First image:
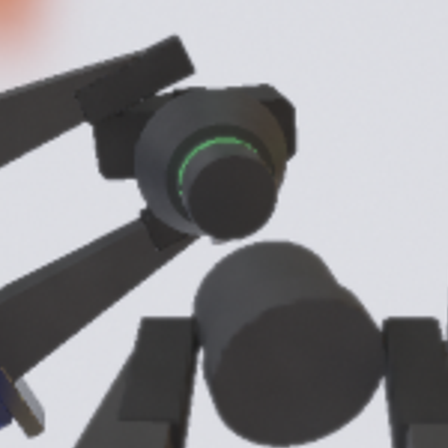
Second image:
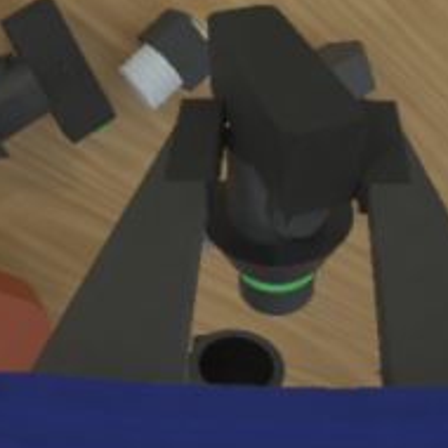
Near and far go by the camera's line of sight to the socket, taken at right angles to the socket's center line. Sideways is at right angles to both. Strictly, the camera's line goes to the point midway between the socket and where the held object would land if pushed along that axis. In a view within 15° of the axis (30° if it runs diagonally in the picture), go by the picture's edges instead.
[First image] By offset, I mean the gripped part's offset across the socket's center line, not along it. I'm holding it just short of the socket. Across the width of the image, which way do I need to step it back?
To the left.
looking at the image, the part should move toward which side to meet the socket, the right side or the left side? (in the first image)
the left side
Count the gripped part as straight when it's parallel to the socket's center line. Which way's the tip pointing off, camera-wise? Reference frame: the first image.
Toward the camera.
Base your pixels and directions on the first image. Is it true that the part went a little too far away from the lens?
No
